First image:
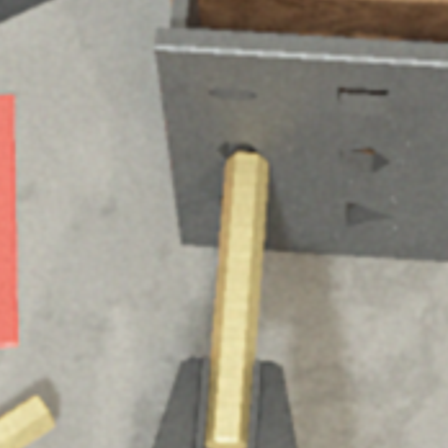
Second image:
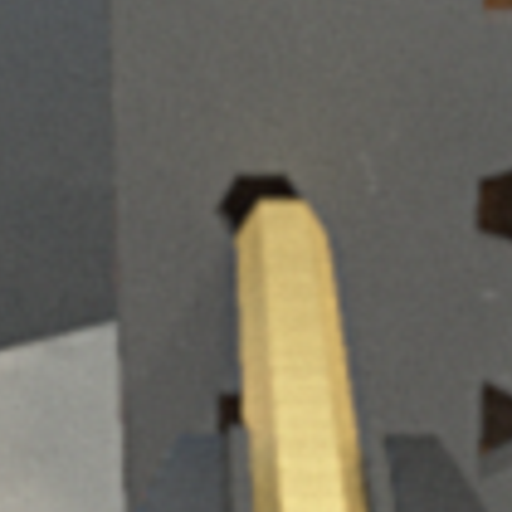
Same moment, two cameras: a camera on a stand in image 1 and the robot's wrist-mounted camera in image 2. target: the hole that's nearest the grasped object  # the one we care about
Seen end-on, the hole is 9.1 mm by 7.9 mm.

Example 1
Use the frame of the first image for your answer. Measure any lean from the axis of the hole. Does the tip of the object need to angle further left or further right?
Further right
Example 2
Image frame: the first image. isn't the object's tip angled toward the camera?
yes
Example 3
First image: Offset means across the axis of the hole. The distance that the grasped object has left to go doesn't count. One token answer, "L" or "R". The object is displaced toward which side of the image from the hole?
R
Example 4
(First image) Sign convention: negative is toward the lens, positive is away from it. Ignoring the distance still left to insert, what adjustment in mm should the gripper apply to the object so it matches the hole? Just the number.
-2
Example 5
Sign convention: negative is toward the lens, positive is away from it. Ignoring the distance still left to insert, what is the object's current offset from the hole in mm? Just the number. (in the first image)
2
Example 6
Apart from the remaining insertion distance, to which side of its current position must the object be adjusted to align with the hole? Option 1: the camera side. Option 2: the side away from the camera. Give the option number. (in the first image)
1
